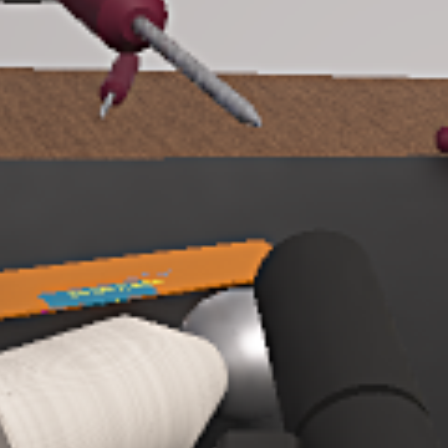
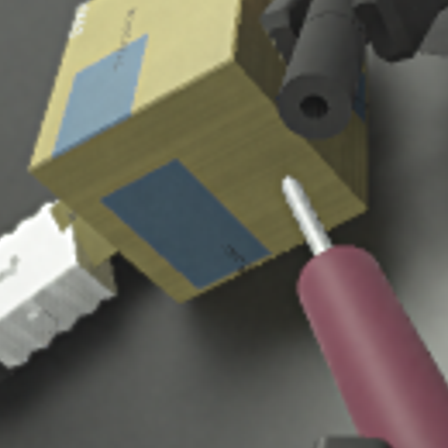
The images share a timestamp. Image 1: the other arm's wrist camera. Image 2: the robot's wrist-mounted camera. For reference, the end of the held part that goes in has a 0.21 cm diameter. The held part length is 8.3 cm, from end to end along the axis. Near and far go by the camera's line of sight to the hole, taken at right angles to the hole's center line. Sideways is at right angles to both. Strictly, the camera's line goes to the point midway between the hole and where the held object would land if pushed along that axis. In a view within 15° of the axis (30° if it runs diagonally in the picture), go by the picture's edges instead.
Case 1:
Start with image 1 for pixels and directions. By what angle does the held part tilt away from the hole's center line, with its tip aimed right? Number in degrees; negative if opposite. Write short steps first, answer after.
Tip at [261, 126]
30 mm back along its center line: [136, 22]
If it were straight, that would be at [228, 13]
The difference has a component of 89.7 px left
At about 8.77 px/mm, that's 89.7 / 8.77 = 10.2 mm
Its back end leans asin(10.2 / 30) = 20° that way, so its tip points right
Answer: 20
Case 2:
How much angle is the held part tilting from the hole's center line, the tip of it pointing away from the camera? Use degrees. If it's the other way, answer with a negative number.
5
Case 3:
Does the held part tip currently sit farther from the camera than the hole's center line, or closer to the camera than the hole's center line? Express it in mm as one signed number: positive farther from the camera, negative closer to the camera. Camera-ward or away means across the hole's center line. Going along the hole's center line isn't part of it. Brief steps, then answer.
Image 1: tip at [261, 126], hole at [314, 282]
Image 2: tip at [286, 178], hole at [314, 107]
Let g be the gap along the axis, d the offset away from image 1's camera, and s the offset to the right in image 1
s ≈ -0.7 mm
In image 1 it looks 16.3 mm out along the axis: 0.56 g - 0.83 d = 16.3
In image 2 it looks 9.2 mm out along the axis: 0.46 g + 0.78 d + 0.41 s = 9.2
Solving: g = 25.2 mm, d = -2.7 mm
Answer: -2.7
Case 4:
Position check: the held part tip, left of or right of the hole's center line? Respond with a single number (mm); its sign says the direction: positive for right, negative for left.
-0.7
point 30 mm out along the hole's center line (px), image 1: [267, 126]
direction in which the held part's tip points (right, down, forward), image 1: [0.59, 0.44, -0.68]
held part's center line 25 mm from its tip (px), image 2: [328, 260]
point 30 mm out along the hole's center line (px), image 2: [280, 219]
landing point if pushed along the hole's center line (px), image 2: [314, 88]
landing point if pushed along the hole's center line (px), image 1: [299, 258]
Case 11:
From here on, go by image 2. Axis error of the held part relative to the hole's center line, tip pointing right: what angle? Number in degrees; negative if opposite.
-15
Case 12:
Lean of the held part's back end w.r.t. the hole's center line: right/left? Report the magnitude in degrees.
15° right
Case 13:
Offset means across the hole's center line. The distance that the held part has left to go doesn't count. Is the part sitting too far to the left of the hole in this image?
Yes
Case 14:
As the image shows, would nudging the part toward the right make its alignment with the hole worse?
No
